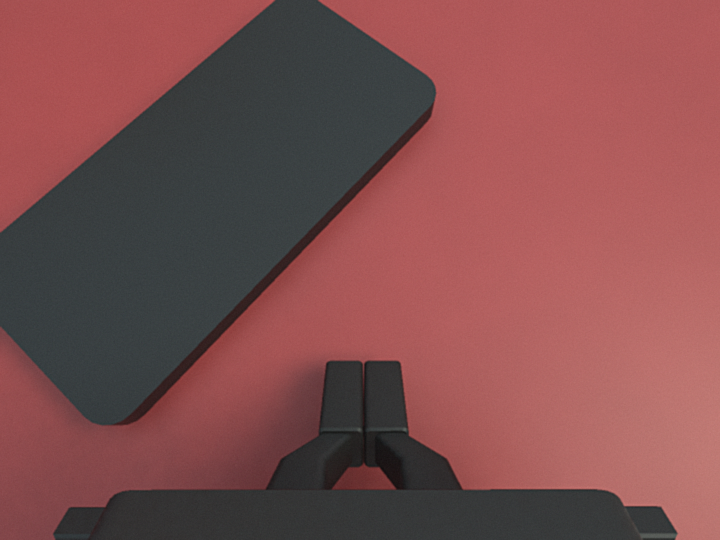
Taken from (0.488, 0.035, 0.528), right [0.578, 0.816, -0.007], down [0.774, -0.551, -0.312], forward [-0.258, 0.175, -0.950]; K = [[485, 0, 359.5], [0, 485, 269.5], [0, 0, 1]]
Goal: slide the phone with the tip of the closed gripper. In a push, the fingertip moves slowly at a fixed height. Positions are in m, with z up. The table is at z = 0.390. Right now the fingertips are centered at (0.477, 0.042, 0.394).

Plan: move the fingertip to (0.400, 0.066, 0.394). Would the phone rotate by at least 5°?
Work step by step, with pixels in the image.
The push goes from (363, 377) to (284, 133).
In the image, it goes mostly up.
The center of mass is at (218, 182).
The push's line passes right of the center of mass.
Pushing up, right of the center of mass, turns it counterclockwise.
Answer: Yes
